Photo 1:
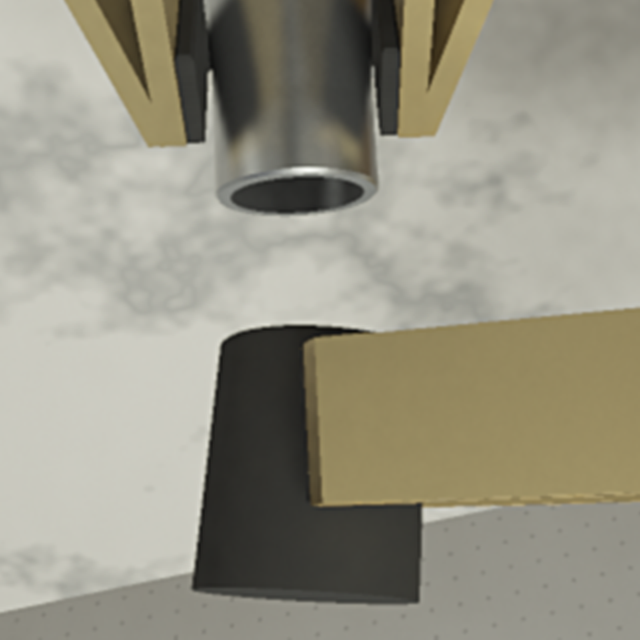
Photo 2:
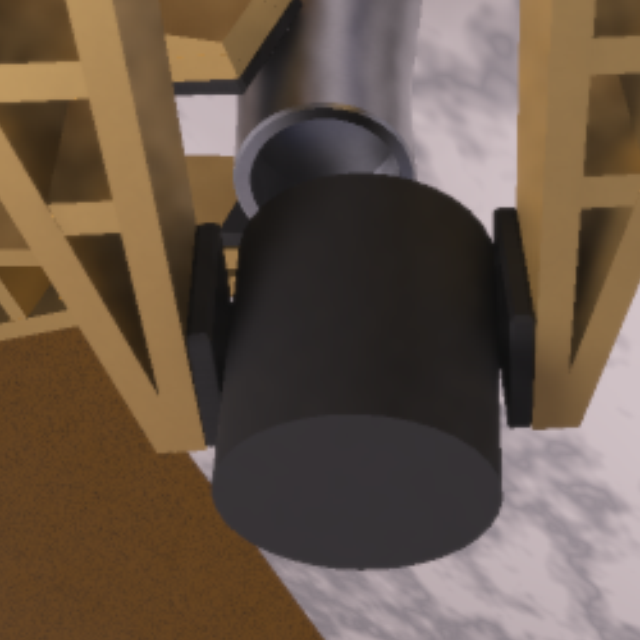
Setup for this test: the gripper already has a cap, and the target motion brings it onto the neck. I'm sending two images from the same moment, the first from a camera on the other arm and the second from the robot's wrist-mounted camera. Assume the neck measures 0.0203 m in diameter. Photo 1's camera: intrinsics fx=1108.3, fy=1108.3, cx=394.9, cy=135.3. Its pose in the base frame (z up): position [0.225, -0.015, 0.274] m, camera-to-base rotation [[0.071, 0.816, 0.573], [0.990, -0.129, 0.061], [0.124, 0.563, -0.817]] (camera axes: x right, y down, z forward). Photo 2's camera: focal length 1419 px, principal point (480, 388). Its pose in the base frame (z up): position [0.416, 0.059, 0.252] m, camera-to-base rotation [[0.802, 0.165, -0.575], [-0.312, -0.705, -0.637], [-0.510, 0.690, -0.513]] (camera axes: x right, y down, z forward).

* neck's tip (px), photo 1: (297, 195)
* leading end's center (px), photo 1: (324, 352)
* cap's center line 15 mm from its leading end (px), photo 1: (314, 478)
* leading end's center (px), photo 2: (368, 262)
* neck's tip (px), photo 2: (325, 182)
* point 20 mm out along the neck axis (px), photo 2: (327, 301)
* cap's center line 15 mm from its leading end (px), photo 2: (362, 382)
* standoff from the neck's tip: 19 mm
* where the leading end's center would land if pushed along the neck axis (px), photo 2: (362, 153)
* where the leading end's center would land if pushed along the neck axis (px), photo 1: (316, 205)
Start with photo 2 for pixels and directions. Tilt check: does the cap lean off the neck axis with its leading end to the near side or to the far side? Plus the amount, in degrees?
9° to the near side
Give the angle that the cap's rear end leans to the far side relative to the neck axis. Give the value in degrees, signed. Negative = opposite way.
9
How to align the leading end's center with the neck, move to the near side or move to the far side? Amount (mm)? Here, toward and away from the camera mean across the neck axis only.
4 mm to the far side
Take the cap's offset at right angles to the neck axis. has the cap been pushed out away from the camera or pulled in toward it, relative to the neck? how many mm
pulled in toward the camera, 4 mm
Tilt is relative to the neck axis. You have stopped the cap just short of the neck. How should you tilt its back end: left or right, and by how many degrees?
Right, 4°
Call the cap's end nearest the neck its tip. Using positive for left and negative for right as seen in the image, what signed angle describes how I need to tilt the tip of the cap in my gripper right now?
4°
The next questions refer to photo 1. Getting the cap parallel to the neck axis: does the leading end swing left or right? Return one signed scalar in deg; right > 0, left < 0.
-7
